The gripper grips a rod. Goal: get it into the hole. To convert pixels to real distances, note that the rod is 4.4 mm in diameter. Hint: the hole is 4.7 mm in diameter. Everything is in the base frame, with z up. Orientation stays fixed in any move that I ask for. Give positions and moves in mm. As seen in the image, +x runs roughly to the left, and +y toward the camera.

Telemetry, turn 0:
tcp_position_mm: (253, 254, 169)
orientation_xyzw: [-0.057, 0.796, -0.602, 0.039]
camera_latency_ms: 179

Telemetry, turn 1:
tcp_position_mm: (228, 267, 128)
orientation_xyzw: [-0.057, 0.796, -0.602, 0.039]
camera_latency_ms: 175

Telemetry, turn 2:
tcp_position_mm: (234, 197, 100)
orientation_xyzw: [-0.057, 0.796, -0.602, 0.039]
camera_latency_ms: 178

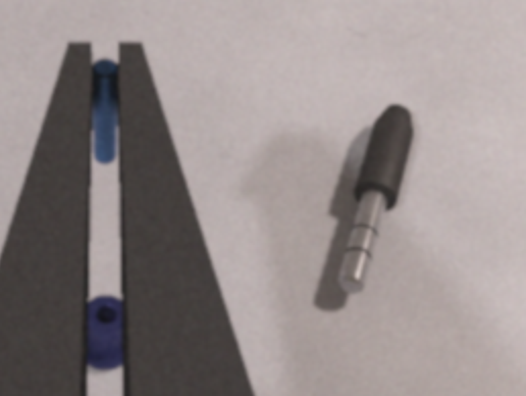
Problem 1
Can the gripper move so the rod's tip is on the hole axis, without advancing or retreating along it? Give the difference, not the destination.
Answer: (0, -2, 0)
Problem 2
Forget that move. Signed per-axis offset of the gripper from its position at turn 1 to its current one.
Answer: (6, -70, -28)
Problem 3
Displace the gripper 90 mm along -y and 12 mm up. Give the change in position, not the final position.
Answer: (0, -90, 12)
